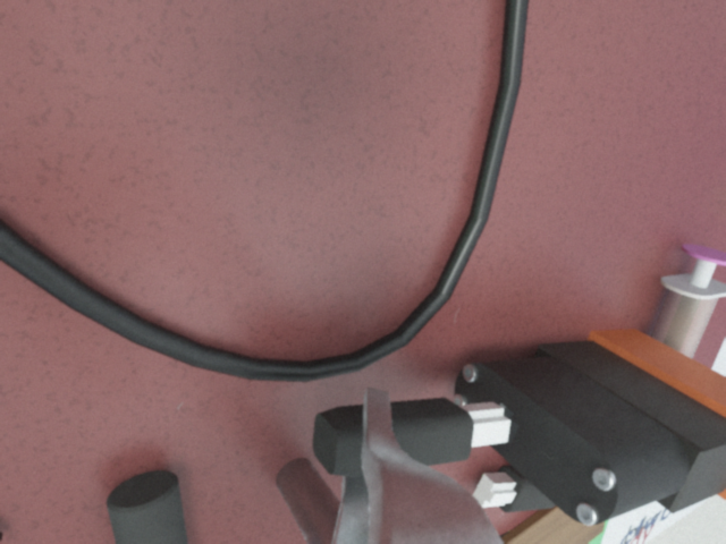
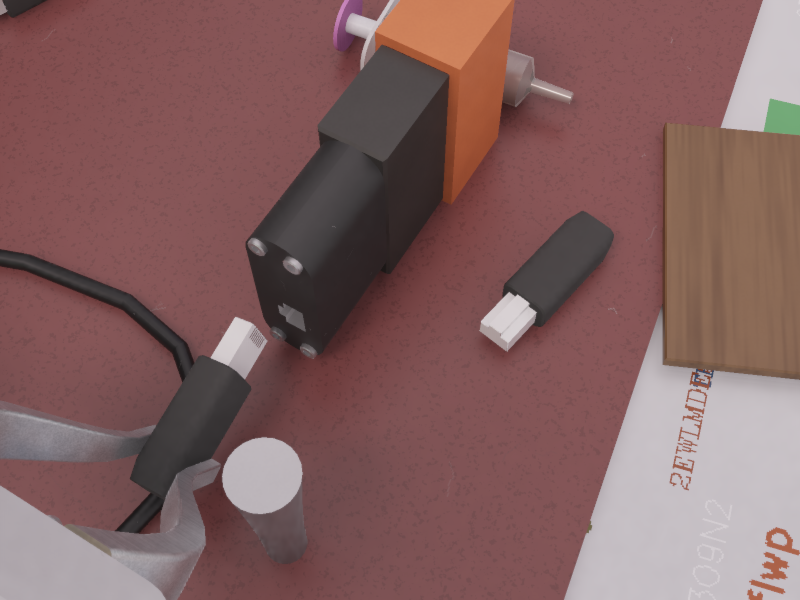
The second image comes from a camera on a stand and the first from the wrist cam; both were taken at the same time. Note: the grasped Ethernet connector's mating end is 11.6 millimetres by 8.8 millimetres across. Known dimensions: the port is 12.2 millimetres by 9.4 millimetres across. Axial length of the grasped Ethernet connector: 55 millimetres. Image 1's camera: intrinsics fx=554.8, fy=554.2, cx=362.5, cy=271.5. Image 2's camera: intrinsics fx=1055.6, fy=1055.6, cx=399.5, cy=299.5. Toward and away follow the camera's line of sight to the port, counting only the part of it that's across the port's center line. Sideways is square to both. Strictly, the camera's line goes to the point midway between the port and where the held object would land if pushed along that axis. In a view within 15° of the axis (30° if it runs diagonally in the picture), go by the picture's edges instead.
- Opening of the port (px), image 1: (501, 423)
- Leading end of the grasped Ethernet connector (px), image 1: (496, 422)
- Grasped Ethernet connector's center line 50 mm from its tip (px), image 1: (343, 440)
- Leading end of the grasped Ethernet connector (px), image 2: (251, 328)
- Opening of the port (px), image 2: (294, 317)
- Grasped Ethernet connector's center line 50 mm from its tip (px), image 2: (163, 476)
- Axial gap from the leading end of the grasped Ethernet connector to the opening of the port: 12 mm
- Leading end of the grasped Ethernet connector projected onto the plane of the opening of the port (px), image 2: (274, 298)
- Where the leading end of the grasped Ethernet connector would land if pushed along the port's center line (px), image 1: (522, 418)

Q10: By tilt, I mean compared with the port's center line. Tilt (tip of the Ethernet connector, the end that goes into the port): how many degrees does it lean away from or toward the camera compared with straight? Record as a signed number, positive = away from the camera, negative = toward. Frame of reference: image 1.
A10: -7.6°

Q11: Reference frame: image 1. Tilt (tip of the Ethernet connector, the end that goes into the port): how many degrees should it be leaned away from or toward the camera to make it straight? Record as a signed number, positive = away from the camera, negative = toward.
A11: 7.6°

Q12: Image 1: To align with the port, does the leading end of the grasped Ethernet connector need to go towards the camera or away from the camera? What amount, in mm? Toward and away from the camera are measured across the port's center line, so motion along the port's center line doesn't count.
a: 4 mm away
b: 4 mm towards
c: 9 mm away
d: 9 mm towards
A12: c

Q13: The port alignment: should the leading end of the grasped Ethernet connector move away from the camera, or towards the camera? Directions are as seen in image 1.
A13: Away

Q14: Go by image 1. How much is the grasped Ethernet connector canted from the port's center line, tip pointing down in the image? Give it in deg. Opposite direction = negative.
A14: 2.7

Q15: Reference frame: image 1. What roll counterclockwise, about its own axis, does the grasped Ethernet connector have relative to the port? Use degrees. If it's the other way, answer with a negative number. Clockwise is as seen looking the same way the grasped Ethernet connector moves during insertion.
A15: 13.1

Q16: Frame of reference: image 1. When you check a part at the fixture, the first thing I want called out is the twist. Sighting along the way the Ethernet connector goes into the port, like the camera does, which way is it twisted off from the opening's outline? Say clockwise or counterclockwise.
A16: counterclockwise

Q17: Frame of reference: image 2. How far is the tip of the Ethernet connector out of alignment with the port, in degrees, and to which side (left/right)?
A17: 5.7 degrees, left

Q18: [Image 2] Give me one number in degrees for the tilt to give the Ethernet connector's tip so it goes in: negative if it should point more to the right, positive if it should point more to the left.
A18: -5.7°
